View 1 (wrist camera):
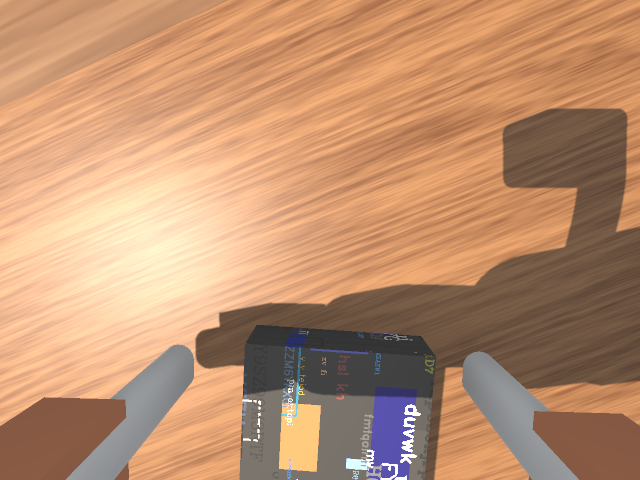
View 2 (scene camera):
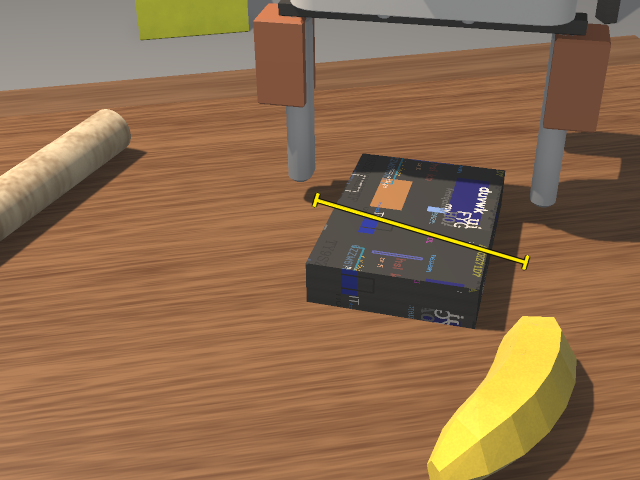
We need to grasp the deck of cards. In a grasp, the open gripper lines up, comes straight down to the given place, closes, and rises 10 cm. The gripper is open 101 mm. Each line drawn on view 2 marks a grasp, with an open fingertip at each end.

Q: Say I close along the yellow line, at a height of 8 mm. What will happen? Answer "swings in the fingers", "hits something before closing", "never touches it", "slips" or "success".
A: success
